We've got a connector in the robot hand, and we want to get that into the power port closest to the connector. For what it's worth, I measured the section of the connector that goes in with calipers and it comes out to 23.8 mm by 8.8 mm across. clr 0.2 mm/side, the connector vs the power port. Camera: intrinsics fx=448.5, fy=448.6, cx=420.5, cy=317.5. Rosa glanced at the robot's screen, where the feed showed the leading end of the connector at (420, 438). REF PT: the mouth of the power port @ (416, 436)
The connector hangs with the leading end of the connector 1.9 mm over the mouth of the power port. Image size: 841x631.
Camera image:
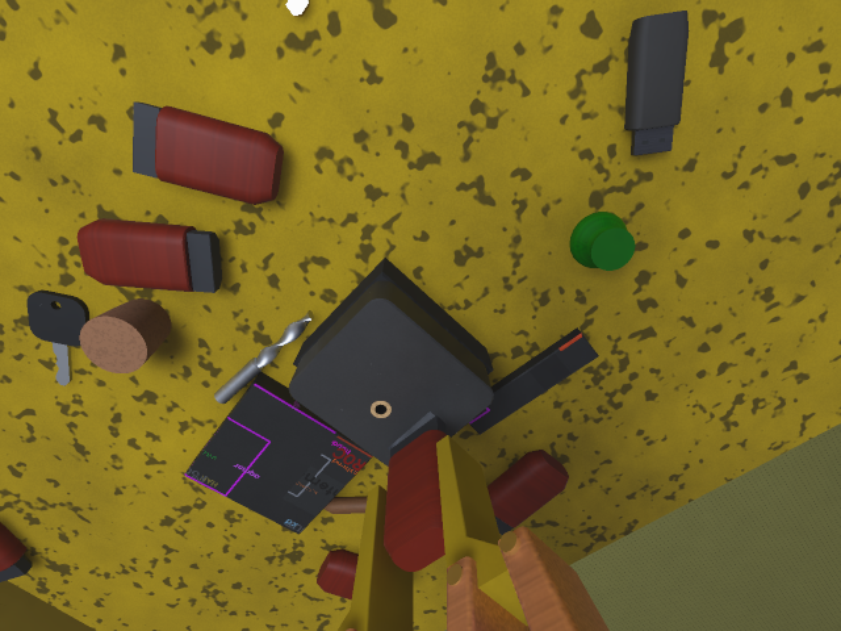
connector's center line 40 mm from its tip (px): (423, 523)
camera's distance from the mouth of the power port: 18.2 cm
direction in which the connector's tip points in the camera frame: [-0.02, -0.40, 0.92]
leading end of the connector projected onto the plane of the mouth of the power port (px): (420, 435)

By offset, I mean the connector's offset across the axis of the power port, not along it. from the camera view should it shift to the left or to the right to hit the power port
to the left

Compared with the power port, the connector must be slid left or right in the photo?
Left

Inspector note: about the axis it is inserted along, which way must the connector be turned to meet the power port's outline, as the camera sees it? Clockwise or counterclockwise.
counterclockwise

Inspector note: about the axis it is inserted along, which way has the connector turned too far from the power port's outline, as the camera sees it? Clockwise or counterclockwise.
clockwise
